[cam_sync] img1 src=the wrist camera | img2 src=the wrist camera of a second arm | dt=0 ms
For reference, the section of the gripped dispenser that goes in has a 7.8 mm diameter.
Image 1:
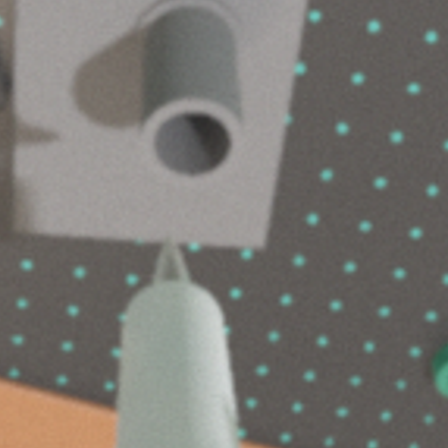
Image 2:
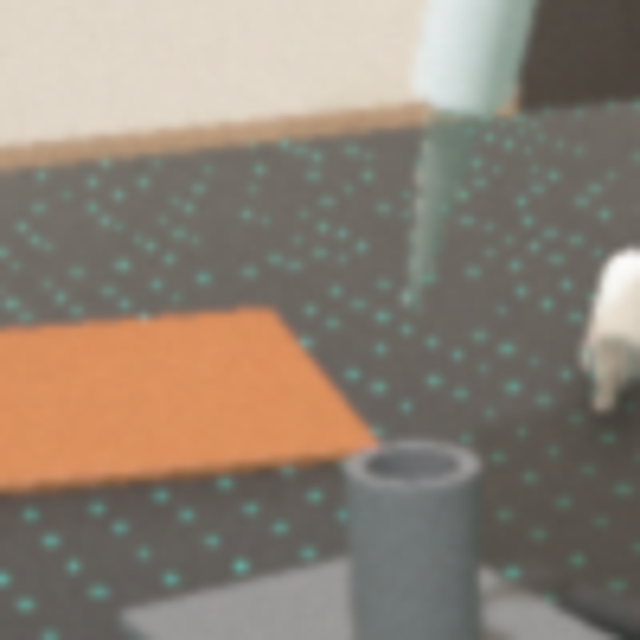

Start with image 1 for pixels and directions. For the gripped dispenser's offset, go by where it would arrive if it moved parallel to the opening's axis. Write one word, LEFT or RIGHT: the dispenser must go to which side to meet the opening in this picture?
RIGHT

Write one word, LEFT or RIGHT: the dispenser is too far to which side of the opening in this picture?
LEFT

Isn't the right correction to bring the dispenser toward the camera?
Yes

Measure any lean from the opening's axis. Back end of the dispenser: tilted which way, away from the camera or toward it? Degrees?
Toward the camera, 20°

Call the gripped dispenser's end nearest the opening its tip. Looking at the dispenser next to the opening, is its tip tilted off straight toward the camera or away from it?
Its tip is tilted off away from the camera.
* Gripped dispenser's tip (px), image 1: (169, 240)
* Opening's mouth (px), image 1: (192, 144)
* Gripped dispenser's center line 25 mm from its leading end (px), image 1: (172, 301)
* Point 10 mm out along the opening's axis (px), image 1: (193, 179)
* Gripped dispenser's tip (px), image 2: (412, 308)
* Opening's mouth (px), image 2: (412, 464)
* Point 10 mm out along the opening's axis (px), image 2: (410, 393)
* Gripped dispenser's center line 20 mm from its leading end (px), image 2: (440, 180)
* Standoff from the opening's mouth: 0.020 m
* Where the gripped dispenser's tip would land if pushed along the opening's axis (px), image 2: (414, 449)
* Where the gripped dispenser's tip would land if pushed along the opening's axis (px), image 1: (169, 166)
